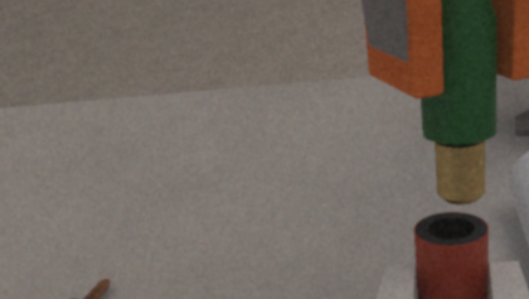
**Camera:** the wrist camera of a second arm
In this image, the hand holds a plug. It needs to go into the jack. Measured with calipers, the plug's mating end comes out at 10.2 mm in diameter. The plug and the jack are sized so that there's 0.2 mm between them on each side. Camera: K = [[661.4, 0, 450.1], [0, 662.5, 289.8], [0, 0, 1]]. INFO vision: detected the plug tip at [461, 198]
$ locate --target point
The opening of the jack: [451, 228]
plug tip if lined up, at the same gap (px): [450, 188]
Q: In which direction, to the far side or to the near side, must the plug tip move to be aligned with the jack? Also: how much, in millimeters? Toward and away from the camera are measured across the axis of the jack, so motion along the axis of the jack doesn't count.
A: far side, 5.0 mm
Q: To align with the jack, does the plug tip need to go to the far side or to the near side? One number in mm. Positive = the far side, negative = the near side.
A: 5.0
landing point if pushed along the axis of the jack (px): [462, 238]
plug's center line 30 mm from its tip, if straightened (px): [459, 49]
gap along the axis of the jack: 9.6 mm
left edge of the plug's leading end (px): [444, 198]
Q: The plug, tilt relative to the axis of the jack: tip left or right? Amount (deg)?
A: right, 1 degree
